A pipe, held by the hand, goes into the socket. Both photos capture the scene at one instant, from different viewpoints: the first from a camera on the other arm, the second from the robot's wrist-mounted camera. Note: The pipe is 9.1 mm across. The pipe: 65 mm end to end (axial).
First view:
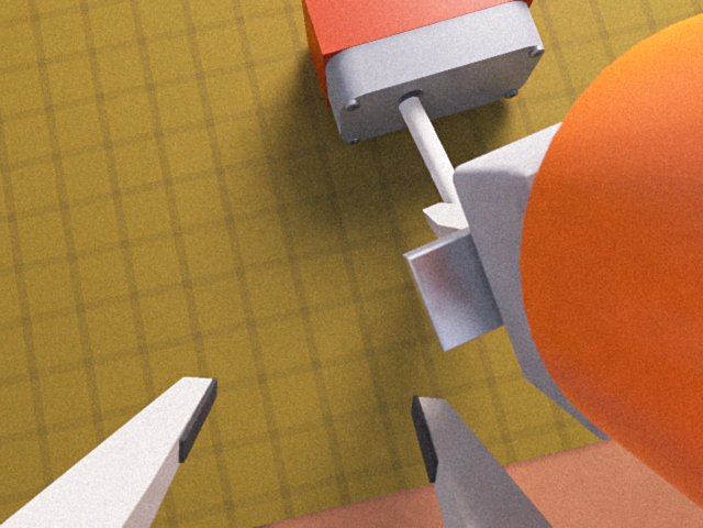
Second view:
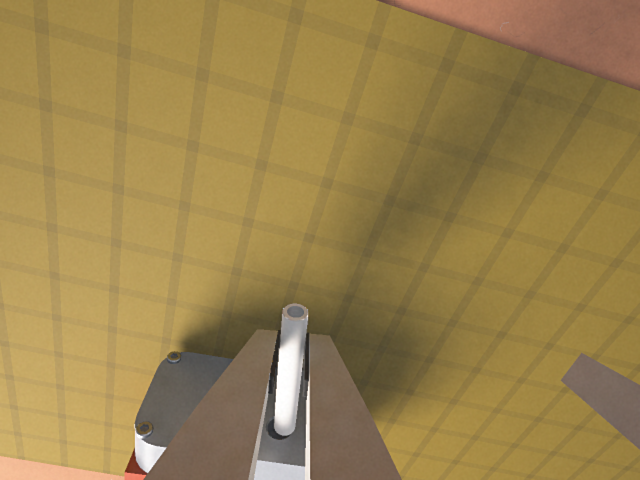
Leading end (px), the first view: (408, 102)
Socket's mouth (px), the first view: (411, 96)
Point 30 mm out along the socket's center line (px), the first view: (433, 160)
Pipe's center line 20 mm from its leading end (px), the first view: (428, 143)
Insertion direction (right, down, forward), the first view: [-0.29, -0.94, 0.16]
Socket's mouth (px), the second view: (279, 427)
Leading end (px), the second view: (284, 425)
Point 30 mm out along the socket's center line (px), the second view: (291, 381)
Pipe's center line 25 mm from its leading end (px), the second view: (288, 387)
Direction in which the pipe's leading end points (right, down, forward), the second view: [-0.10, 0.85, 0.52]
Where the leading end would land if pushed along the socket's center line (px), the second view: (283, 429)
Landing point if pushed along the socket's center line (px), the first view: (406, 97)

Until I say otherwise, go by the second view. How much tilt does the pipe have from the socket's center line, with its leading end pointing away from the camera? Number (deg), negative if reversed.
+1

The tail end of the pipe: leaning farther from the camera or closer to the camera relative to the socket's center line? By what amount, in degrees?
1° closer

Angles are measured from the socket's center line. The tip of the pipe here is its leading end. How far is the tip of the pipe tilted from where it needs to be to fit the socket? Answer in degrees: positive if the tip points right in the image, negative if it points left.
+6°

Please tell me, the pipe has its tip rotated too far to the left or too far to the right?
Too far to the right.
